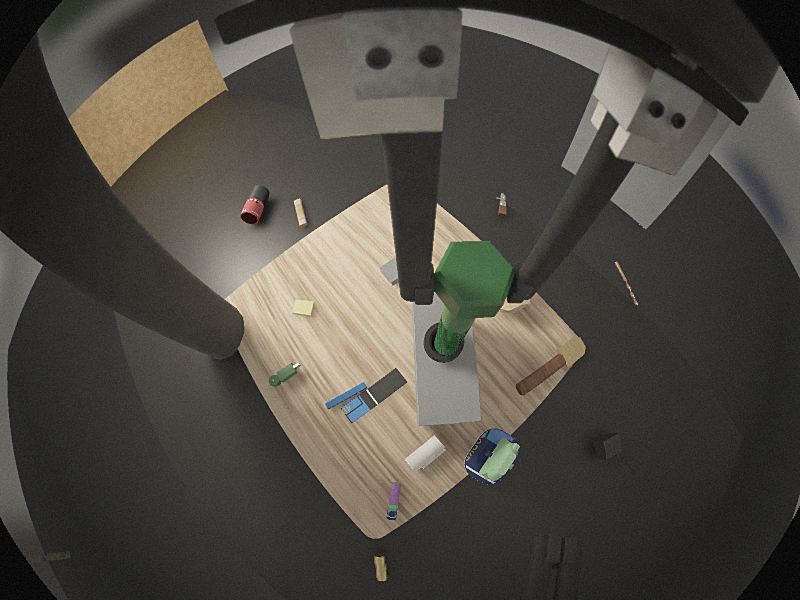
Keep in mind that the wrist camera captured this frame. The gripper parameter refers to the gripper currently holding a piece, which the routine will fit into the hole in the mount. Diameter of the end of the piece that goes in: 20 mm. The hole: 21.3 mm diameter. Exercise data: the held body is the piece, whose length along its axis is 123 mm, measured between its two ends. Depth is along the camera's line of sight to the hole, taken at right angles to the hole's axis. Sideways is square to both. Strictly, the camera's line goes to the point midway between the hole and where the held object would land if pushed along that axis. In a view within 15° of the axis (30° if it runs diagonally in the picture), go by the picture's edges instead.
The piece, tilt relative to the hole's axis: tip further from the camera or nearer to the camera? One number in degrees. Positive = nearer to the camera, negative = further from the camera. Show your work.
If it were straight, the piece would be seen about 16° from end-on
It's seen about 16° from end-on
Its top leans 16 - 16 = 0°
=> 0

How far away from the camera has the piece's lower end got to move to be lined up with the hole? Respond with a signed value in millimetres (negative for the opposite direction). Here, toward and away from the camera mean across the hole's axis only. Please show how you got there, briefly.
Tip at [446, 344], hole at [444, 340]
Gap along the axis ≈ 1.1 mm
Pushed straight in, it lands at [446, 344]
Its miss has a component of 2.5 px nearer to the camera
Scale that way ≈ 1.17 px/mm
Offset = 2.5 / 1.17 = 2.1 mm
=> 2.1

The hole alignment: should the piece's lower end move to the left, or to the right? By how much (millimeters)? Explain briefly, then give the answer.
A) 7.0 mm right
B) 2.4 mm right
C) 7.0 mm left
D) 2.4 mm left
Tip at [446, 344], hole at [444, 340]
Gap along the axis ≈ 1.1 mm
Pushed straight in, it lands at [446, 344]
Its miss has a component of 2.9 px to the right
Scale that way ≈ 1.21 px/mm
Offset = 2.9 / 1.21 = 2.4 mm
=> D

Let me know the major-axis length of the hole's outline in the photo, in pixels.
26 px

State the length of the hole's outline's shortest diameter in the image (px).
25 px

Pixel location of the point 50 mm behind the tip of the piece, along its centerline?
[454, 324]

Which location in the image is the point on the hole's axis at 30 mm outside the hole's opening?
[448, 330]

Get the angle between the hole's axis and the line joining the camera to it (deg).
16°

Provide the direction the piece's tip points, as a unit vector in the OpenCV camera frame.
[0.06, 0.39, 0.92]

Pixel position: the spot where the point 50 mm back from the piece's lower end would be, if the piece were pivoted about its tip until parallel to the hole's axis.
[454, 324]

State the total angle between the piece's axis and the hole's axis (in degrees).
0°
